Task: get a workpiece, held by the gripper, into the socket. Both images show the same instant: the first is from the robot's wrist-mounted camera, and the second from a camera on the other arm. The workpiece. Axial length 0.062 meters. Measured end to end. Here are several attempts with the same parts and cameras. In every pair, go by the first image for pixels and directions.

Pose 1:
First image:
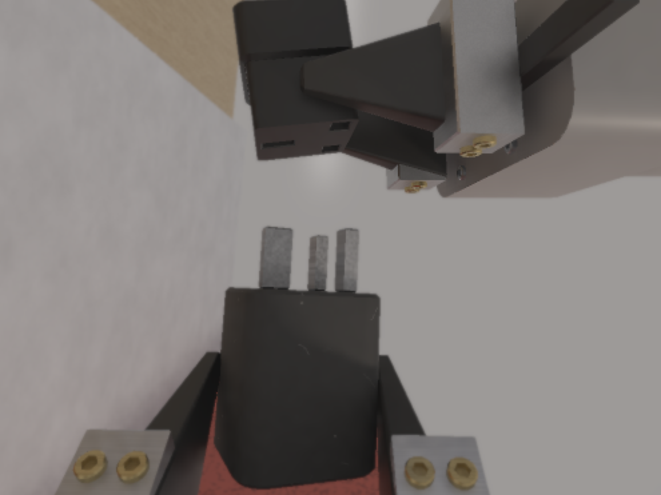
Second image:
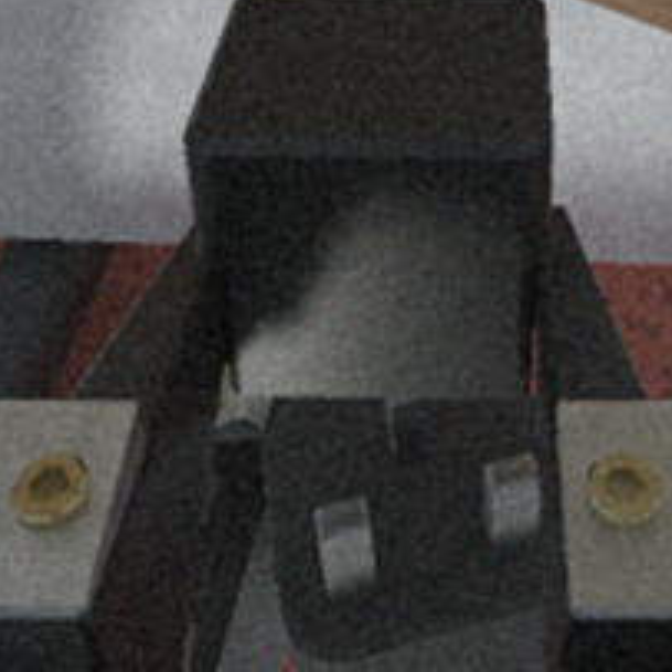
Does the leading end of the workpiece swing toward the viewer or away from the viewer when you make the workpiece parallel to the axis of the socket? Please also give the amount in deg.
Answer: toward, 1 degree
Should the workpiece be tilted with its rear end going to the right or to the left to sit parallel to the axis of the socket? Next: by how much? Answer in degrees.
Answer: right, 11 degrees
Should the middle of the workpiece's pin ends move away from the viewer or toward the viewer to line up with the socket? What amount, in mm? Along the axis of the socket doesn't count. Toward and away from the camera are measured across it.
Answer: toward, 2 mm
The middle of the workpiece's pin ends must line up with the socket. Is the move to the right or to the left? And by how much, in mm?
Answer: right, 4 mm

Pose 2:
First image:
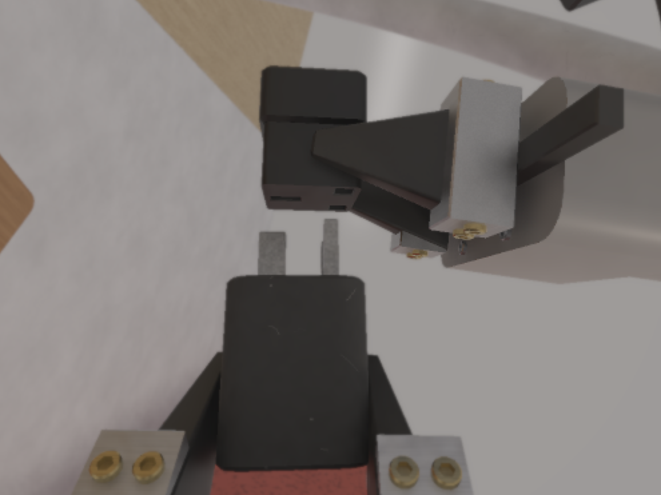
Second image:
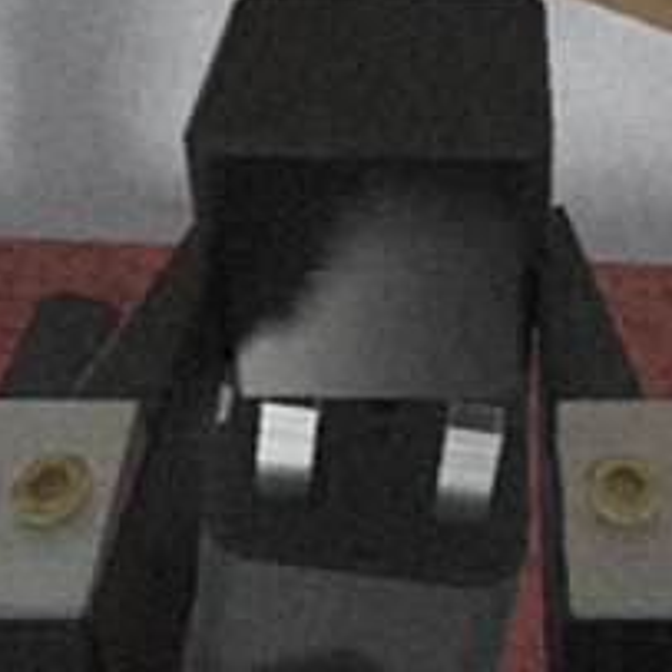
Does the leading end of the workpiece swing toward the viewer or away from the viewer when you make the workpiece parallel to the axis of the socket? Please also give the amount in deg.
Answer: toward, 8 degrees
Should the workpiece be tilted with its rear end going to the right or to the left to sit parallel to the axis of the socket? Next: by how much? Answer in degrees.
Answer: left, 1 degree
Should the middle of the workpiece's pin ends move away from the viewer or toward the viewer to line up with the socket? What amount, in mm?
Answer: 0 mm
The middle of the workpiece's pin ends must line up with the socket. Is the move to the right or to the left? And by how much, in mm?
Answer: right, 4 mm

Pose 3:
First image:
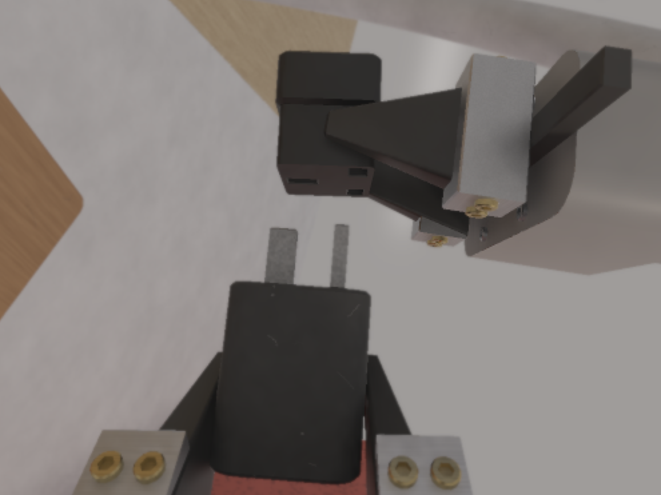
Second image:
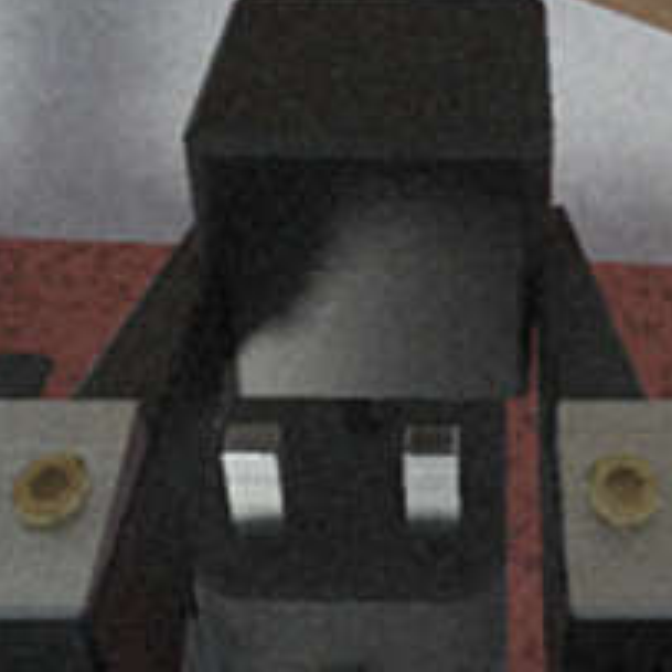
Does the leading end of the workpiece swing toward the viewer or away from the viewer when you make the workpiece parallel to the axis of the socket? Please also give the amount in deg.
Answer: away, 1 degree
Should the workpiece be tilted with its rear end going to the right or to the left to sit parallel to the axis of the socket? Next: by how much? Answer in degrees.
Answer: right, 2 degrees
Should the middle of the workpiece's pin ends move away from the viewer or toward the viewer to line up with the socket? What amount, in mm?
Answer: away, 6 mm
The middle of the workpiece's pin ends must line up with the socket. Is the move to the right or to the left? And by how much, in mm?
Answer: right, 4 mm

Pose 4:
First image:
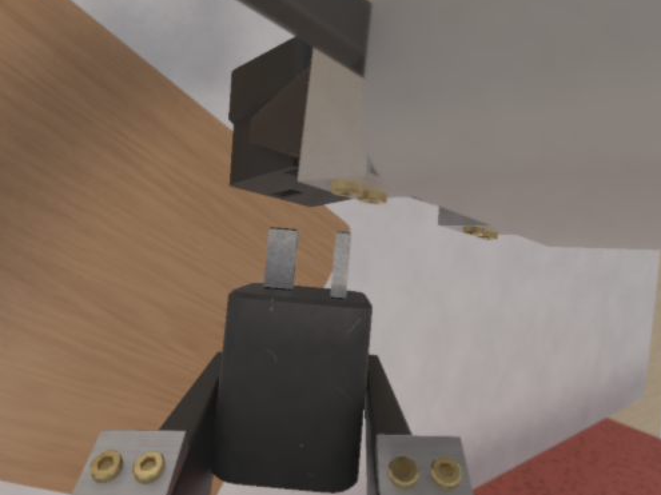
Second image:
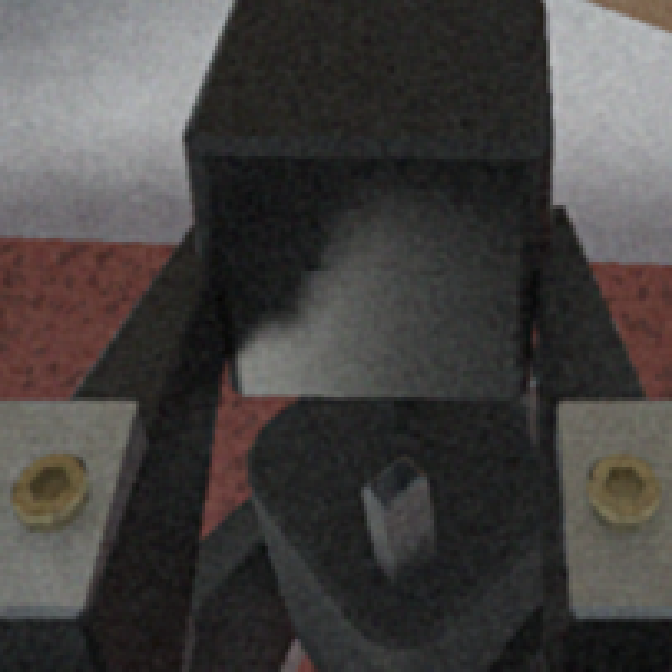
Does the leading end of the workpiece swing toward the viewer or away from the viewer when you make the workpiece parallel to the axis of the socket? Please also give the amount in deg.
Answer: away, 8 degrees
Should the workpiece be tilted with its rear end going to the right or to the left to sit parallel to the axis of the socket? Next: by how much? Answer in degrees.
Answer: right, 3 degrees
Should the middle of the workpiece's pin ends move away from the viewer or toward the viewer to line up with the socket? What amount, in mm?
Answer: toward, 2 mm
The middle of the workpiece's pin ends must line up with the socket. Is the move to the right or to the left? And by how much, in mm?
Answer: left, 2 mm

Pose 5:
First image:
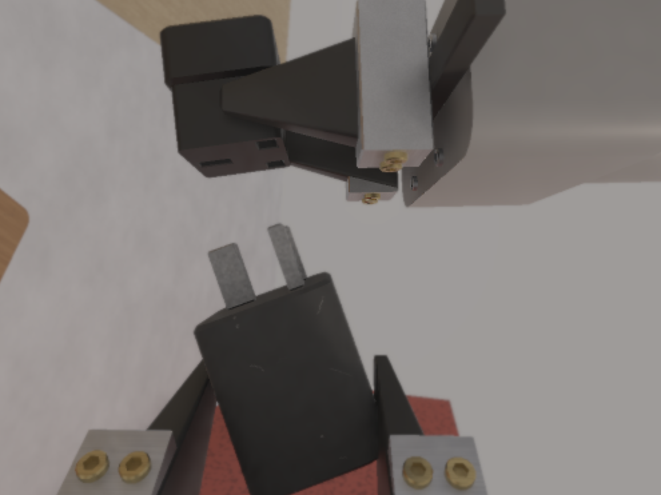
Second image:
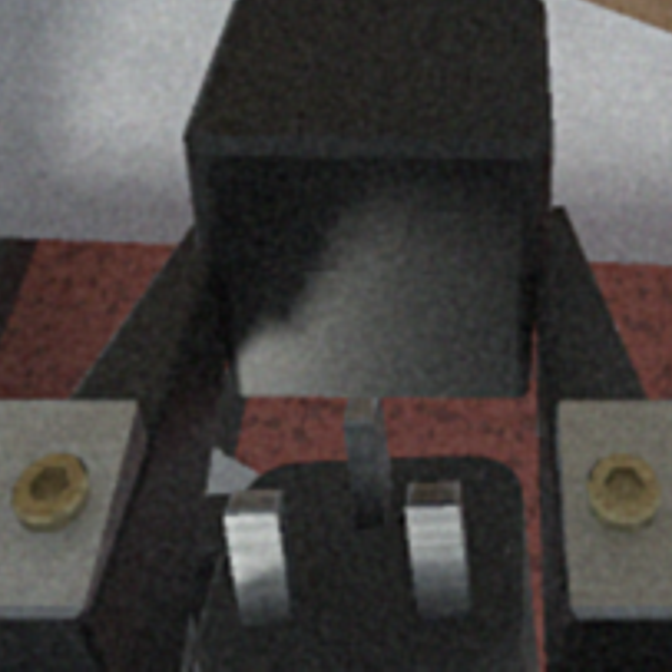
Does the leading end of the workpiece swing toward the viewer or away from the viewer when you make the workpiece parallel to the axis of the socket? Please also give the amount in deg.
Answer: away, 3 degrees
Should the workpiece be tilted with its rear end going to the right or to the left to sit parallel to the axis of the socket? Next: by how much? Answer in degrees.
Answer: left, 12 degrees
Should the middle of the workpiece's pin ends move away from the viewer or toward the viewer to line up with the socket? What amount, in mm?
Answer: away, 5 mm
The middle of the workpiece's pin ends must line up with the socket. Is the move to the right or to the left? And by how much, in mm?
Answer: right, 1 mm
